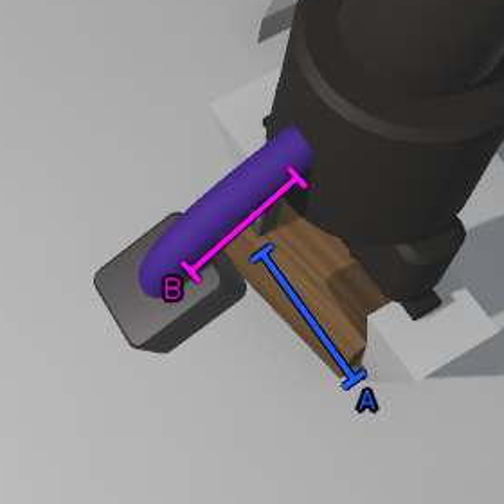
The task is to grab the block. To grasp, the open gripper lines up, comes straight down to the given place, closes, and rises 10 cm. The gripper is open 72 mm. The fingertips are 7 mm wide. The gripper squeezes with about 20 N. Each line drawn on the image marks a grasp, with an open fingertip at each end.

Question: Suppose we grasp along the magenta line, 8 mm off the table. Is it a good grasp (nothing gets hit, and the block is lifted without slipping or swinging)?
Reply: Yes.
